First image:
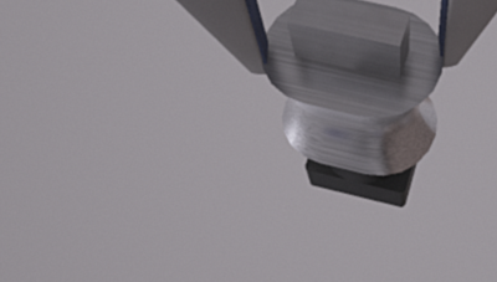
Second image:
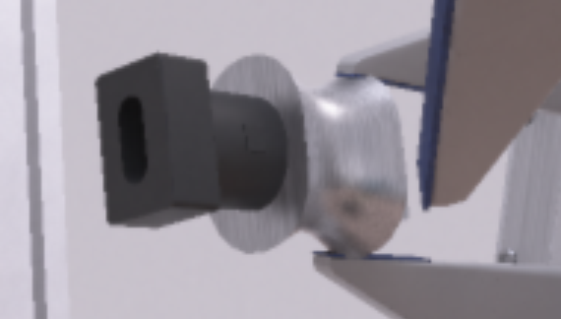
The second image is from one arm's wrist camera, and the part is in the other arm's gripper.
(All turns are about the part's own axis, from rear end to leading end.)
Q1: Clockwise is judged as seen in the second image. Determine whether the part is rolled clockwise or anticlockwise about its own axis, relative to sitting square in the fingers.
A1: Anticlockwise

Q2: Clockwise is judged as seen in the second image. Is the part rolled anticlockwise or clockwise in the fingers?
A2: Anticlockwise
